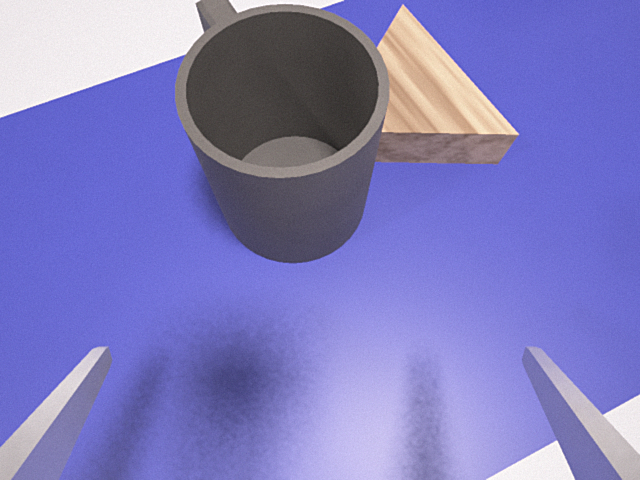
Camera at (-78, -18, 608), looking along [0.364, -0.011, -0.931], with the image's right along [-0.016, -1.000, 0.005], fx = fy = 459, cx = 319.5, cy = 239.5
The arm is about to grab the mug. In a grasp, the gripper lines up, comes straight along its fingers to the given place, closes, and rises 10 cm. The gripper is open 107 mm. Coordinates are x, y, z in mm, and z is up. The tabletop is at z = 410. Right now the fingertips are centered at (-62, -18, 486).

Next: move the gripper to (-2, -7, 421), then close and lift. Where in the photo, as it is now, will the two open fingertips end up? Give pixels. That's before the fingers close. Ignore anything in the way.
(168, 234) and (412, 234)

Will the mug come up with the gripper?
No.
